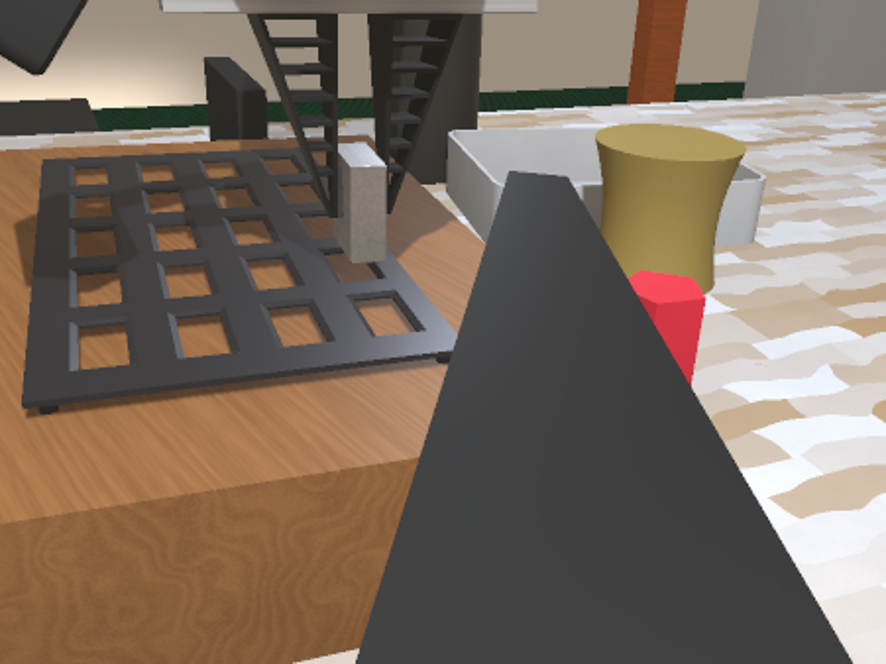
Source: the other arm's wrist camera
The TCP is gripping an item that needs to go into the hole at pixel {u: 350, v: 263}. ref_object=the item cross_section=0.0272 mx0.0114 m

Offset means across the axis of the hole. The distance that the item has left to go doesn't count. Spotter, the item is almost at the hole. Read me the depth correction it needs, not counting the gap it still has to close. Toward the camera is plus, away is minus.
-10.4 mm
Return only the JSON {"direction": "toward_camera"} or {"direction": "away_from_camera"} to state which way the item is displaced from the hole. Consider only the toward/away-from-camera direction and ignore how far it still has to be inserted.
{"direction": "toward_camera"}
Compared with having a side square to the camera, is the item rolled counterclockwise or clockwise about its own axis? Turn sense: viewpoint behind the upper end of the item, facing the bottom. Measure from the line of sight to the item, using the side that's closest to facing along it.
Counterclockwise
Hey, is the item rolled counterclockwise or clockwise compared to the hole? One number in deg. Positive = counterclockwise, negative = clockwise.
-1.1
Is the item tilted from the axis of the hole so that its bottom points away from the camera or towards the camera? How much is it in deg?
Away, 0.9 deg
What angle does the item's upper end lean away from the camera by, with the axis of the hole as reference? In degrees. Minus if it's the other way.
-0.9
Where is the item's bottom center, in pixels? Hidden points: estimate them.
(358, 247)
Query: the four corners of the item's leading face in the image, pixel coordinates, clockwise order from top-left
(333, 234), (365, 232), (385, 260), (351, 263)
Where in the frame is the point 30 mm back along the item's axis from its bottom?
(358, 159)
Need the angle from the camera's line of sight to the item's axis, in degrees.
69.0 deg
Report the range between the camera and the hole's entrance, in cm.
33.9 cm
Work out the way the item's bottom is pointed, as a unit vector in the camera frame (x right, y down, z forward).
[-0.05, 0.88, 0.46]
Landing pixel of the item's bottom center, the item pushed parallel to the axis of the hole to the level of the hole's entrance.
(358, 274)
